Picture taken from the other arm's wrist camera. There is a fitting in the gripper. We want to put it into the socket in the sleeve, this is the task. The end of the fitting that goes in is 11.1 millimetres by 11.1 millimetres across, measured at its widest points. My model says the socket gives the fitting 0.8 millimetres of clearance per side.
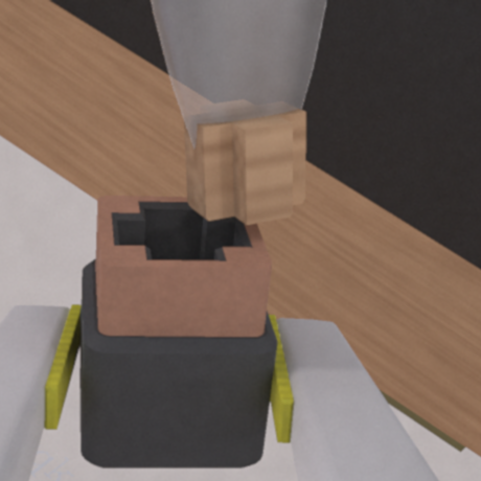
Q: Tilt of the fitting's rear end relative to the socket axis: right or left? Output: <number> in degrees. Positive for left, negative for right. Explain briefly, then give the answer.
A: Tip at (245, 205)
20 mm back along its center line: (242, 9)
If it were straight, that would be at (266, 12)
The difference has a component of 23.5 px left
At about 10.5 px/mm, that's 23.5 / 10.5 = 2.2 mm
Its rear end leans asin(2.2 / 20) = 6° that way, so its tip points right
Answer: 6

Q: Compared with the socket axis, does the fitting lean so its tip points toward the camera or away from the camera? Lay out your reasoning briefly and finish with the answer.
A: If it were straight, the fitting would be seen about 66° from end-on
It's seen about 70° from end-on
Its rear end leans 70 - 66 = 4° away from the camera, so its tip points toward the camera
Answer: Toward

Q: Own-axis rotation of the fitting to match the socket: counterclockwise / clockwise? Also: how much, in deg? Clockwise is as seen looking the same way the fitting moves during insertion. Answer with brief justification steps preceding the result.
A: Across its tip, its midline runs from (199, 213) to (291, 197)
Matched to the socket, that would run from (195, 208) to (296, 201)
So it's rolled about 16° counterclockwise
Answer: Clockwise, 16 degrees

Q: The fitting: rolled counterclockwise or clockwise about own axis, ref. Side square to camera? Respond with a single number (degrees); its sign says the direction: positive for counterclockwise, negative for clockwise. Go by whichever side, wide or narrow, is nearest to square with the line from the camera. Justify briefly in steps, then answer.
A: Across its tip, its midline runs from (199, 213) to (291, 197)
Square to the camera, that would run from (195, 206) to (297, 204)
So it's rolled about 25° counterclockwise
Answer: 25

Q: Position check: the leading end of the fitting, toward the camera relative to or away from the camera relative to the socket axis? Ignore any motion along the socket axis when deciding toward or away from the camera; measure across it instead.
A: Away

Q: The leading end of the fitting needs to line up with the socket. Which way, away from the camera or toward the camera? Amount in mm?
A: Toward, 3.2 mm
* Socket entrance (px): (179, 229)
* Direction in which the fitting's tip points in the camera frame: [0.06, 0.92, 0.39]
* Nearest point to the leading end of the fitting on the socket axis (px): (181, 212)
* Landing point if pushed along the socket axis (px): (244, 222)
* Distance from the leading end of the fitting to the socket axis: 7.3 mm
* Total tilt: 8 degrees
